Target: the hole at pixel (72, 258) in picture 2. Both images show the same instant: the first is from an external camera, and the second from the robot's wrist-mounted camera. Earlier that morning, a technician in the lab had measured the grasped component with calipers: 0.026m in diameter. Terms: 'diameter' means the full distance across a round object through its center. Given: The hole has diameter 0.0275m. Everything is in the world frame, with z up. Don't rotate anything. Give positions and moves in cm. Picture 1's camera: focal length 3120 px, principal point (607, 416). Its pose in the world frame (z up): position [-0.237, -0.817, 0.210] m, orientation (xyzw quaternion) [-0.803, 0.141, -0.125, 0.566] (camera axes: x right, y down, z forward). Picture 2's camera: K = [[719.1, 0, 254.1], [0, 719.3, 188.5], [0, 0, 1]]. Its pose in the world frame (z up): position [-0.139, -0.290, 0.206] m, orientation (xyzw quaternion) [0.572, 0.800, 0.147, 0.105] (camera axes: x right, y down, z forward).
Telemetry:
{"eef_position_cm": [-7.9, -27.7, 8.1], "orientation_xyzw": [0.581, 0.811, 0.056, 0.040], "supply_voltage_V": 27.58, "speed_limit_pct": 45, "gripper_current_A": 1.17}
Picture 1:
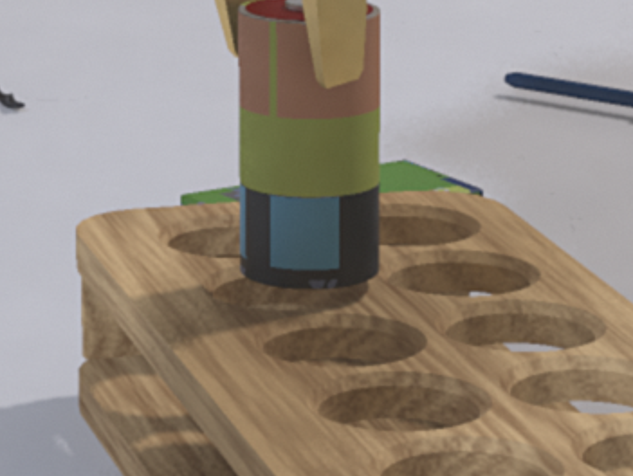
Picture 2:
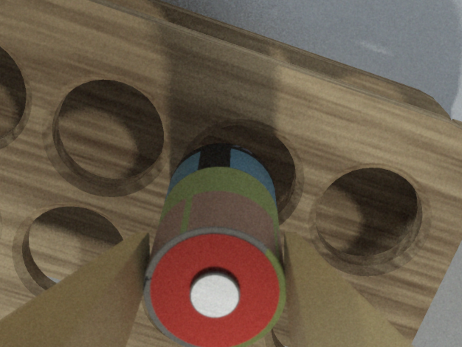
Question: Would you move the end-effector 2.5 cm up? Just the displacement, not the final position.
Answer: [0.0, 0.0, 2.5]
